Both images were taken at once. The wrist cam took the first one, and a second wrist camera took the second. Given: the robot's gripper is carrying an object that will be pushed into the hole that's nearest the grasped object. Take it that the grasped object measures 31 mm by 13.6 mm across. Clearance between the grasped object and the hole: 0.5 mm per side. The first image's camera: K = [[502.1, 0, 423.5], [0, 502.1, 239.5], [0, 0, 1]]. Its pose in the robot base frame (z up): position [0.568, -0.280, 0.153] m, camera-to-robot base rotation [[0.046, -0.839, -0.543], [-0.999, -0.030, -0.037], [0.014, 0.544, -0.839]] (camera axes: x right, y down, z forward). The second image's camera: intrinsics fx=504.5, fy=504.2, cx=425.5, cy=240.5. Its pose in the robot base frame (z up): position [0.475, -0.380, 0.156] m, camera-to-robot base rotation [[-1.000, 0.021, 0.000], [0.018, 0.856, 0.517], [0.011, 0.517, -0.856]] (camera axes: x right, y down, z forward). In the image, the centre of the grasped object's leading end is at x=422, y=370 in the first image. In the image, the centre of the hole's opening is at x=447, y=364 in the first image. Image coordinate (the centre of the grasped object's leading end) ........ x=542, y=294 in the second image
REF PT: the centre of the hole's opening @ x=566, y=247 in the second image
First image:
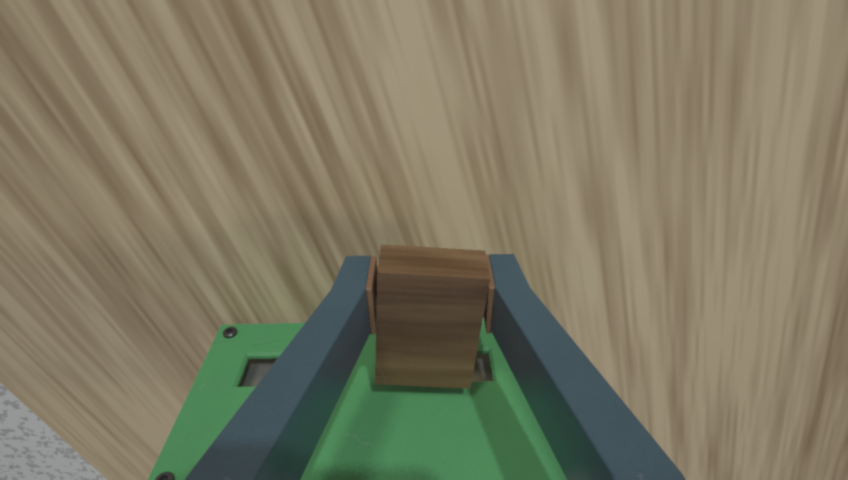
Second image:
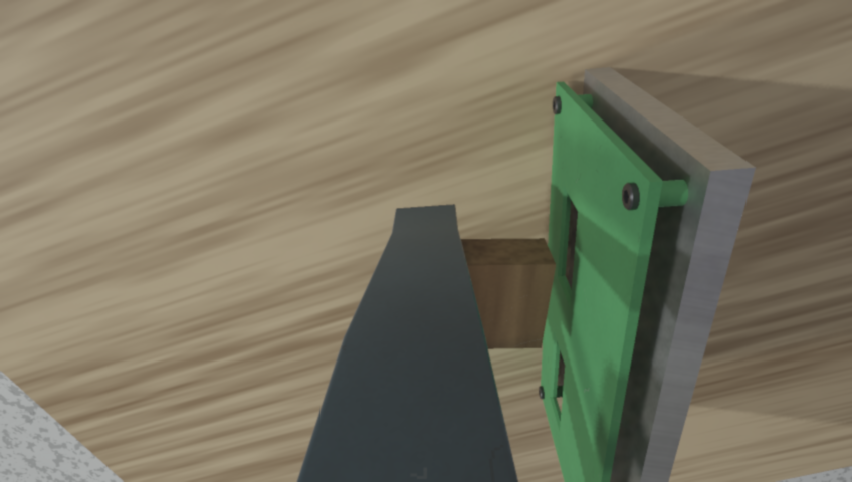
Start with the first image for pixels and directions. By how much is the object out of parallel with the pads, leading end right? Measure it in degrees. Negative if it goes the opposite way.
-5
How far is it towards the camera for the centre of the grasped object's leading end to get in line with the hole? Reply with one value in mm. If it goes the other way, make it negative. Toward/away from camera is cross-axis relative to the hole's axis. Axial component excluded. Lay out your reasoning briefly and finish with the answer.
The first image: leading end at x=422, y=370, hole at x=447, y=364
The second image: leading end at x=542, y=294, hole at x=566, y=247
Let g be the gap along the axis, d the offset away from the first image's camera, and s the offset to the right in the first image
s ≈ -8.6 mm
In the first image it looks -2.0 mm out along the axis: 0.68 g + 0.73 d + 0.02 s = -2.0
In the second image it looks 8.0 mm out along the axis: 0.97 g + 0.19 d - 0.13 s = 8.0
Solving: g = 9.3 mm, d = -11.1 mm
=> -11.1
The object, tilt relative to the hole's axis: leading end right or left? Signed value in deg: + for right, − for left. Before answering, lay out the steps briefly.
Leading end at x=422, y=370
30 mm back along its center line: x=429, y=302
If it were straight, that would be at x=420, y=301
The difference has a component of 8.6 px right
At about 3.3 px/mm, that's 8.6 / 3.3 = 2.6 mm
Its tail end leans asin(2.6 / 30) = 5° that way, so its leading end points left
=> -5
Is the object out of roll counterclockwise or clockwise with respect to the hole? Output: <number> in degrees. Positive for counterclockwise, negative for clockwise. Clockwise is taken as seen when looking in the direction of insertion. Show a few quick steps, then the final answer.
Across its leading end, its midline runs from x=376, y=367 to x=468, y=372
Matched to the hole, that would run from x=376, y=368 to x=468, y=371
So it's rolled about 1° clockwise
=> -1
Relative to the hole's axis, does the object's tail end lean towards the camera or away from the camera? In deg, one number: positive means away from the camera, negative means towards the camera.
-1
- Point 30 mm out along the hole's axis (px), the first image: x=448, y=300
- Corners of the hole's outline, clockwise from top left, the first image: x=403, y=350, x=488, y=348, x=493, y=379, x=402, y=381
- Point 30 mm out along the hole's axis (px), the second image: x=469, y=254
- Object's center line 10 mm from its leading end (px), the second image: x=509, y=294
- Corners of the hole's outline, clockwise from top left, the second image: x=564, y=190, x=576, y=212, x=569, y=303, x=558, y=276
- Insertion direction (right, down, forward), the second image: [1.00, -0.07, -0.03]
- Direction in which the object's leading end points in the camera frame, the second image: [1.00, -0.01, 0.03]
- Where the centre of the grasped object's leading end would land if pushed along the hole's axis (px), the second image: x=573, y=291
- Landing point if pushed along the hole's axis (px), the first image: x=423, y=388
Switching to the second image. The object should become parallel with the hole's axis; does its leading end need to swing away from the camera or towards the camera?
Towards
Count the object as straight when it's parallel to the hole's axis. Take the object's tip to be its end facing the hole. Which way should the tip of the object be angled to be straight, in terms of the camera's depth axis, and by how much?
Toward the camera, 4°
